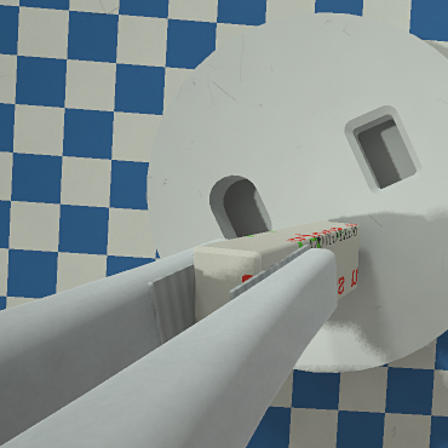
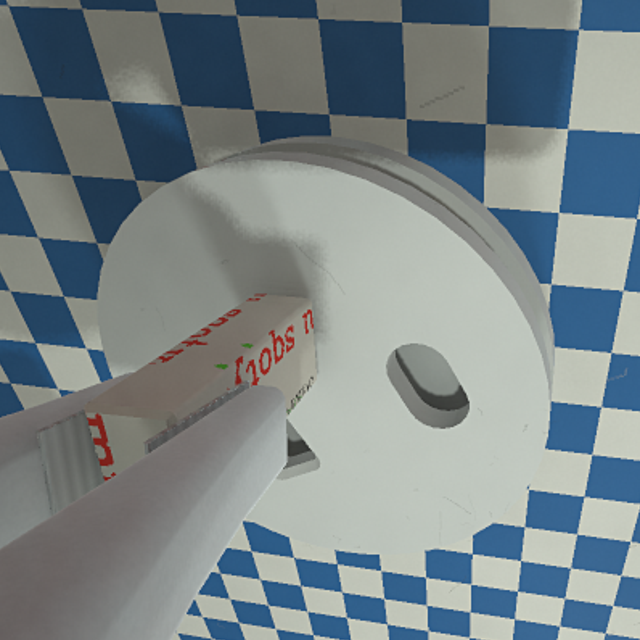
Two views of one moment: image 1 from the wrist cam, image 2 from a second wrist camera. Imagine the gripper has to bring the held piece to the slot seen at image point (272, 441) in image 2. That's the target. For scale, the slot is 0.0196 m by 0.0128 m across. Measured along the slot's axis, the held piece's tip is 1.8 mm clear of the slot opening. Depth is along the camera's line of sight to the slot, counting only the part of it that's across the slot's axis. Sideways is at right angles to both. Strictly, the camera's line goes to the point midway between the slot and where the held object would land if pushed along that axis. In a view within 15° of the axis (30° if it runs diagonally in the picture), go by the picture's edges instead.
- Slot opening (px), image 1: [383, 150]
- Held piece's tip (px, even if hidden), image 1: [339, 254]
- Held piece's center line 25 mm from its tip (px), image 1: [296, 272]
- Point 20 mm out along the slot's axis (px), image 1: [366, 131]
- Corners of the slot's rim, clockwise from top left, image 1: [349, 128], [389, 110], [417, 171], [377, 189]
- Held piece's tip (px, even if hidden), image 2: [287, 337]
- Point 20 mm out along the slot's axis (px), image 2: [230, 499]
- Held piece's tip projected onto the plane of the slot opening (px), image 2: [291, 333]
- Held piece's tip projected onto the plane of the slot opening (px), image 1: [341, 254]

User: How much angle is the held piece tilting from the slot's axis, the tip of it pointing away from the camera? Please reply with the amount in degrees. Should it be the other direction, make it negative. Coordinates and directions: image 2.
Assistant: 9

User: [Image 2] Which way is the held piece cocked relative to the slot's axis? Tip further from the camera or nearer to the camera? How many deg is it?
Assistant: Further, 9 degrees

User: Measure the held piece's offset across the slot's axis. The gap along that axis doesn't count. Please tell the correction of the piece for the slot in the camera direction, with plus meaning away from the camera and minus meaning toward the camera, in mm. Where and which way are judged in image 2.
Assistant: +31.1 mm

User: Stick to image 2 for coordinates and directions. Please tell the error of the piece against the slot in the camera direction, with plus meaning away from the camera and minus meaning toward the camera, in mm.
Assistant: -31.1 mm

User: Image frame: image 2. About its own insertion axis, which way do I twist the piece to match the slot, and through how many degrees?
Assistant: Counterclockwise, through 29 degrees.

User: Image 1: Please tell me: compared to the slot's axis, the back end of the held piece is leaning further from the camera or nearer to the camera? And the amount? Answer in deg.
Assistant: Further, 1 degree

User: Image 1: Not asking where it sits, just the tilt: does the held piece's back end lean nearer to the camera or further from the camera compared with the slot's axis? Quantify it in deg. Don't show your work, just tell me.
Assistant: Further, 1 degree
